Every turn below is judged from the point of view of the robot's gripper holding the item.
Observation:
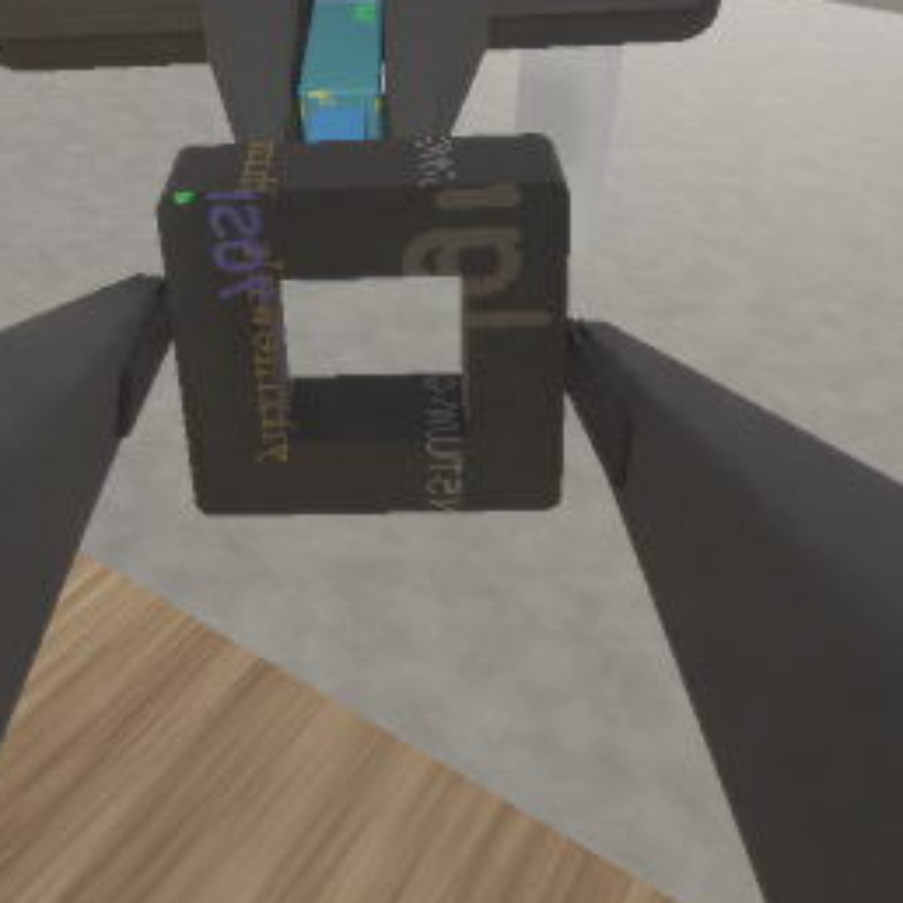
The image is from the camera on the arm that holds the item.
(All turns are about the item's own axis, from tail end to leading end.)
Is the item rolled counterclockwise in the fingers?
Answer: Yes
